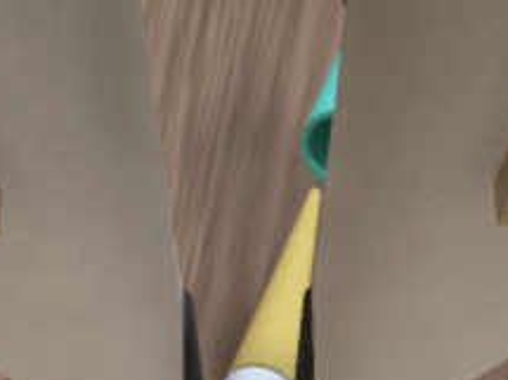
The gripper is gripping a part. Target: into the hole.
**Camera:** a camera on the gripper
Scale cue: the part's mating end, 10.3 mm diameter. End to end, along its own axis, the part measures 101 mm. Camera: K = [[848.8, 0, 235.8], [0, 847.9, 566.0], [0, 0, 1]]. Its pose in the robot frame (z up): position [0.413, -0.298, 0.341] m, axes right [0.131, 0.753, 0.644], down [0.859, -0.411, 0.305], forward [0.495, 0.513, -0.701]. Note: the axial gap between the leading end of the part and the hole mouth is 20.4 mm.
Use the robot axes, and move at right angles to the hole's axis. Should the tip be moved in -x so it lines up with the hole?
no
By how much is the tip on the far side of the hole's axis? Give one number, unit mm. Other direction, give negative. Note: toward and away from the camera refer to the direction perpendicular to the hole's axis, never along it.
-4
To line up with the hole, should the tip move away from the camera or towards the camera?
away
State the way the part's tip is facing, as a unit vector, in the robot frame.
[-0.35, 0.77, -0.53]
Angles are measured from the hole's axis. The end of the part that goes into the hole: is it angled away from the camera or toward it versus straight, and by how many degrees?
Away from the camera, 9°
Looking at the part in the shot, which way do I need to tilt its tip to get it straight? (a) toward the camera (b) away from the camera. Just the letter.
a
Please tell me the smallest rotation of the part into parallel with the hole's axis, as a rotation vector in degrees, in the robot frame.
[7, 5, 3]
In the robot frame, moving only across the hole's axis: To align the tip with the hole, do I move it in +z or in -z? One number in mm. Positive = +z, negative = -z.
-2
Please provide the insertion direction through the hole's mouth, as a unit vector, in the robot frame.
[-0.43, 0.81, -0.40]
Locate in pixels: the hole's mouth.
[339, 149]
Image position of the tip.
[314, 193]
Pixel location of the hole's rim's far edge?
[328, 178]
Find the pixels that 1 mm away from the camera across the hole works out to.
4.7
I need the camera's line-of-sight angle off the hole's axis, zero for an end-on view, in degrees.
35°
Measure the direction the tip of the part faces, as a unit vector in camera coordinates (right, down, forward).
[0.20, -0.78, 0.60]
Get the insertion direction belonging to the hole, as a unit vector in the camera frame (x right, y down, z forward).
[0.30, -0.83, 0.48]
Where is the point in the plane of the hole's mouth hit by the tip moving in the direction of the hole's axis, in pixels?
[341, 127]
